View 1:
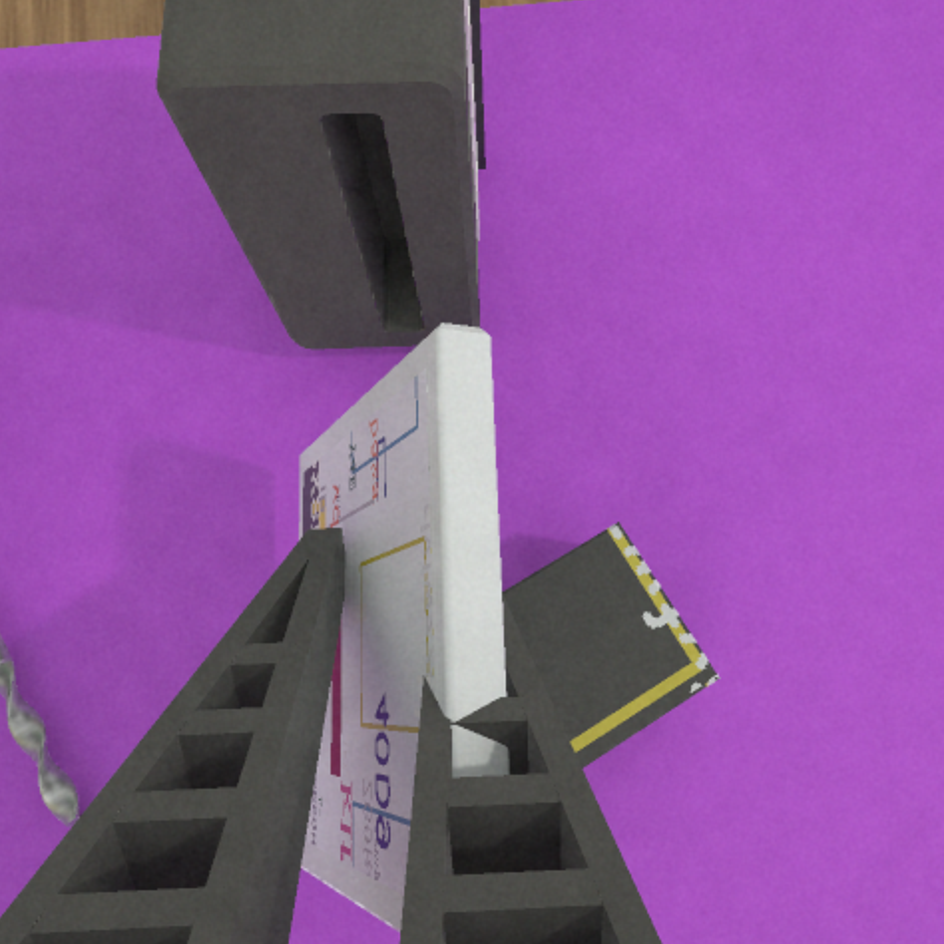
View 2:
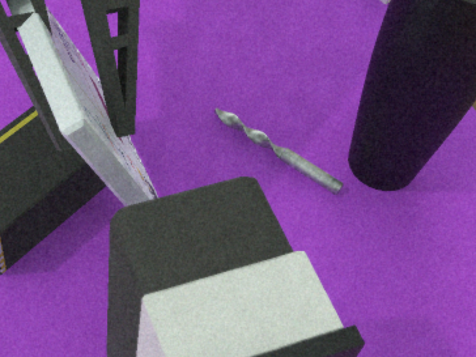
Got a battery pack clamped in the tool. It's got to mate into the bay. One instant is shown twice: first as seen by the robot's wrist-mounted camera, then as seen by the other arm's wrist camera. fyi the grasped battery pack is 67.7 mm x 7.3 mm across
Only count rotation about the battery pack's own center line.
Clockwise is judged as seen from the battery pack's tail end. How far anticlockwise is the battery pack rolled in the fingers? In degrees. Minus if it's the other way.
-25.4
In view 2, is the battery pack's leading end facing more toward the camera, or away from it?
toward
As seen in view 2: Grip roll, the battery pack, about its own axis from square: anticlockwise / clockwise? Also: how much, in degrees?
anticlockwise, 25.4°
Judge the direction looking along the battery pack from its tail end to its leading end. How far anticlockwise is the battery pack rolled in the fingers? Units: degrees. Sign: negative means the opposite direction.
-25.4
